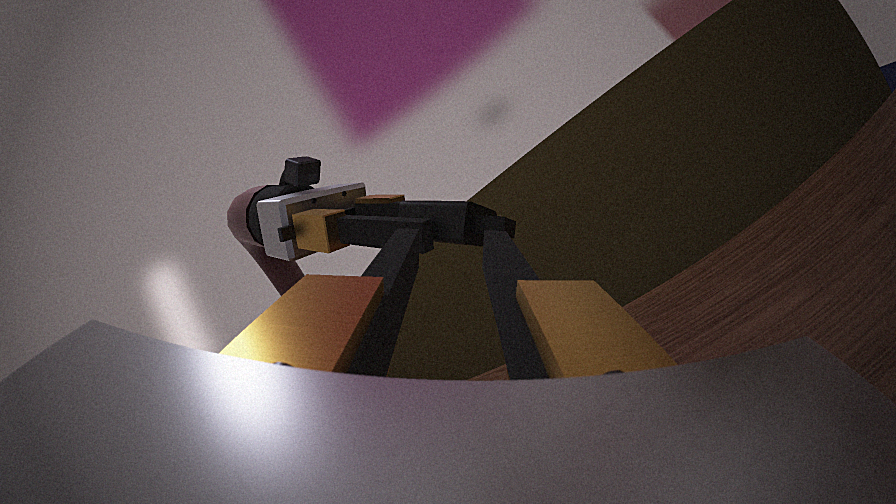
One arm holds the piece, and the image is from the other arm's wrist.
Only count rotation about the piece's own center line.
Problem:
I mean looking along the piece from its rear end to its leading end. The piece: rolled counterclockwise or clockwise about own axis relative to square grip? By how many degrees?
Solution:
counterclockwise, 20 deg
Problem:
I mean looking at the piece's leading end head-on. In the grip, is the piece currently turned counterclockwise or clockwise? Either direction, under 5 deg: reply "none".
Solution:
clockwise
